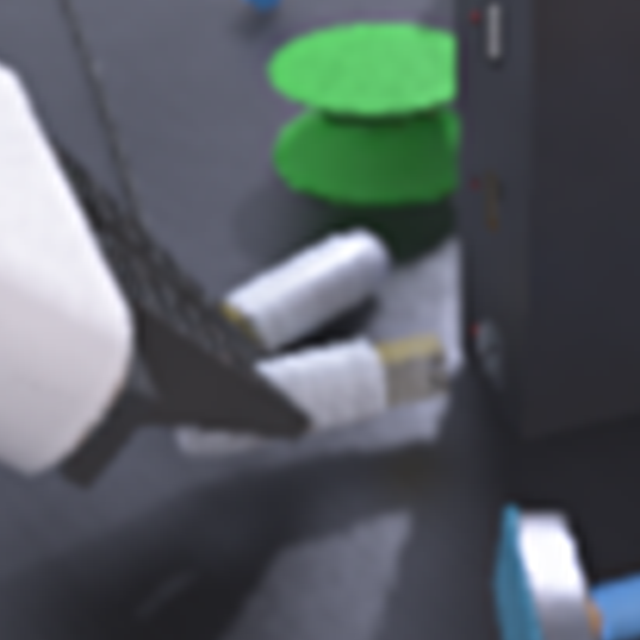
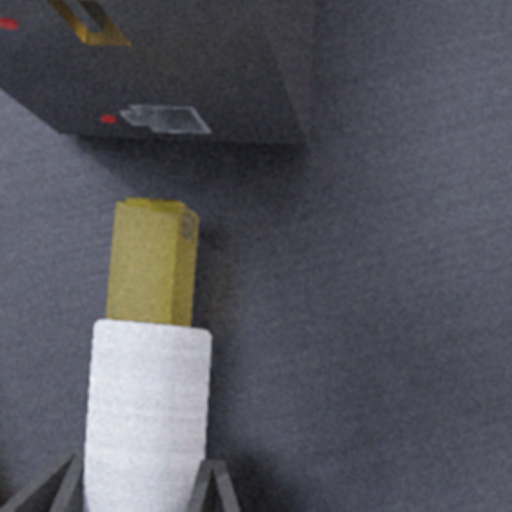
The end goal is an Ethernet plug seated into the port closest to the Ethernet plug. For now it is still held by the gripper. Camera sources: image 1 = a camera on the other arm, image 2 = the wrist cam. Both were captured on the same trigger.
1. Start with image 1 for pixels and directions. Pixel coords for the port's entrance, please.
[491, 352]
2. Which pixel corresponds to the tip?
[442, 363]
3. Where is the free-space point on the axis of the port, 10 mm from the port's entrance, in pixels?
[447, 362]
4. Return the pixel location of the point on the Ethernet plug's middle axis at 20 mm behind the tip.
[350, 384]
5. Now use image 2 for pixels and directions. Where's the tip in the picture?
[164, 206]
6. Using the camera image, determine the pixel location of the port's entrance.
[172, 119]
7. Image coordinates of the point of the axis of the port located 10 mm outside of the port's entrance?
[165, 197]
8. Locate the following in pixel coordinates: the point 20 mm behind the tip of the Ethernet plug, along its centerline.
[151, 366]
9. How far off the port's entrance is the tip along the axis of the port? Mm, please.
11.2 mm
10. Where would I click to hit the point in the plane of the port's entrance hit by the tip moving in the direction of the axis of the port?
[171, 119]
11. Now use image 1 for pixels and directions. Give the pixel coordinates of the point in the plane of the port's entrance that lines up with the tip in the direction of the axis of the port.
[491, 352]
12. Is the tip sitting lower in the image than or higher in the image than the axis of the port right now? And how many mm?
0.1 mm higher
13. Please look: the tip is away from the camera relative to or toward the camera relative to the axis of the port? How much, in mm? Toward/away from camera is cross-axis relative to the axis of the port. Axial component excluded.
0.1 mm away
